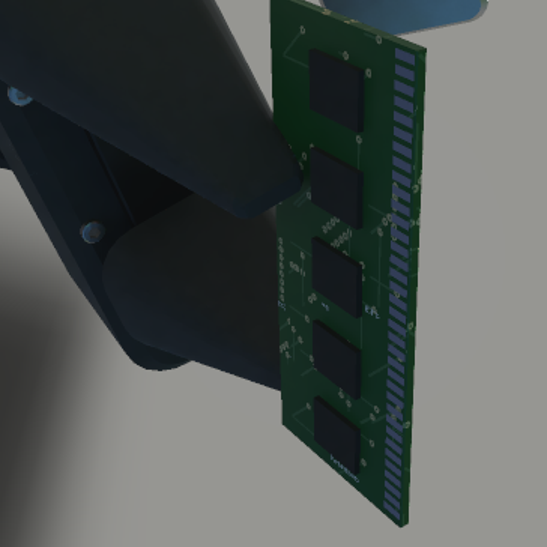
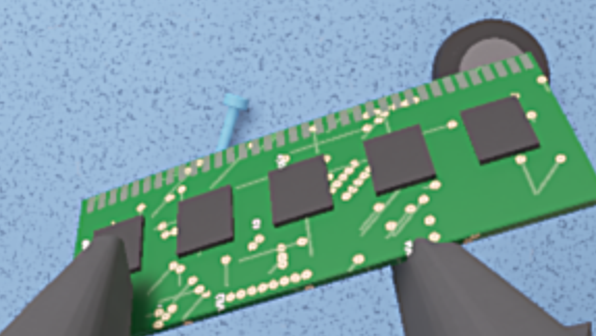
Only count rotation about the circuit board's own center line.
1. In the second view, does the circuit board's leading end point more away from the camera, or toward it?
away

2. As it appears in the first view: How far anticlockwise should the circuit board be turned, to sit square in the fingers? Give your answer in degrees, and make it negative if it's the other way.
18

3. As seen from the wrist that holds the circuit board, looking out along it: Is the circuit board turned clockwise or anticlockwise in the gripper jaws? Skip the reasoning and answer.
anticlockwise

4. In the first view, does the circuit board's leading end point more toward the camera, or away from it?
toward
